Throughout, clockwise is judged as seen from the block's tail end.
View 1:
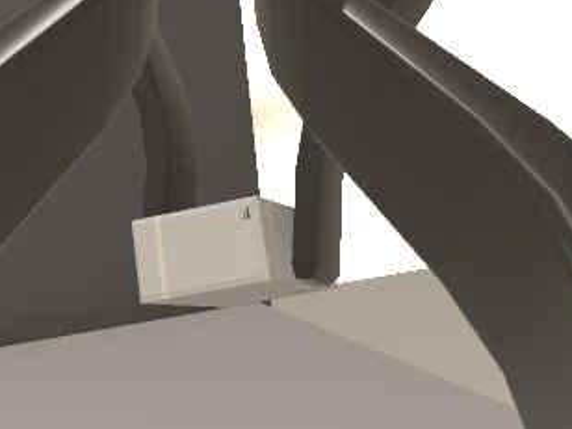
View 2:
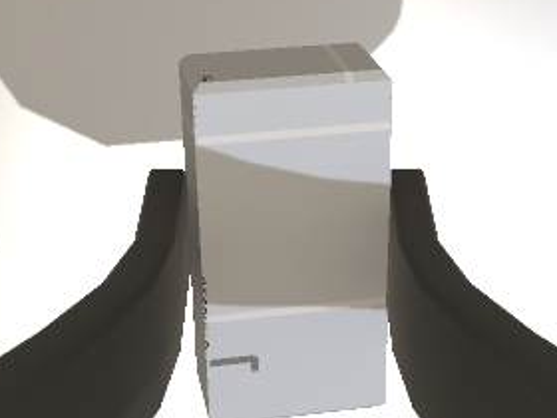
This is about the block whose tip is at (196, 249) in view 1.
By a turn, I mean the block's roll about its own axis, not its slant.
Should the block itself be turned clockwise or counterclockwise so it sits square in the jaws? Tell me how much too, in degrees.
11° counterclockwise

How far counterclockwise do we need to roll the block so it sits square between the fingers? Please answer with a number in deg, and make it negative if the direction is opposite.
+11
